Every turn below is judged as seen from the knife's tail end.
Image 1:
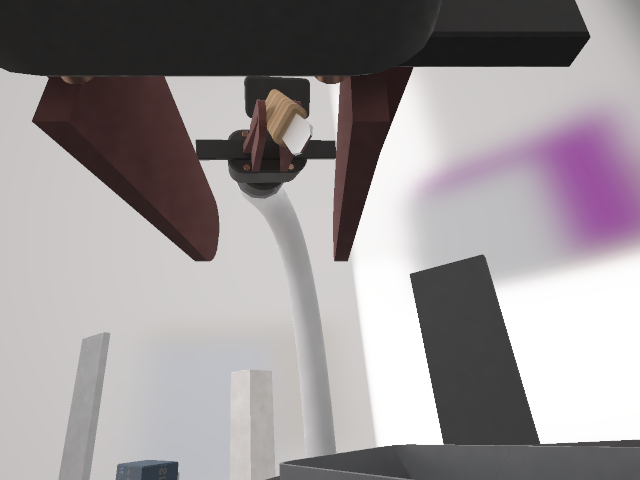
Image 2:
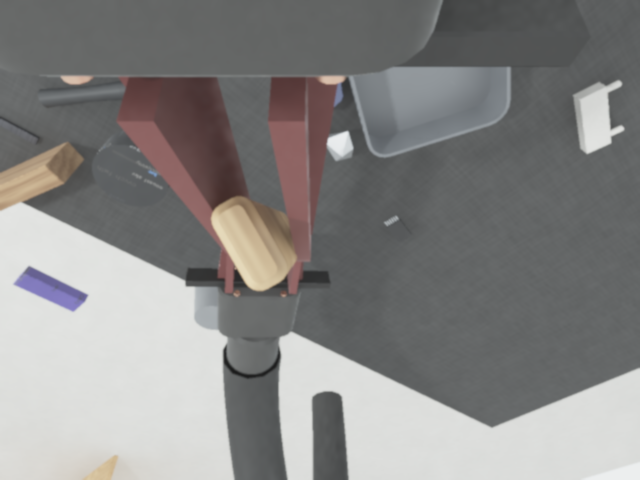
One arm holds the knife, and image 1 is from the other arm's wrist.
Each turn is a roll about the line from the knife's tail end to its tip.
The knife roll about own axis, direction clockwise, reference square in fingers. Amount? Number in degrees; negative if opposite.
-30
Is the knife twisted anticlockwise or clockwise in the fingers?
Anticlockwise
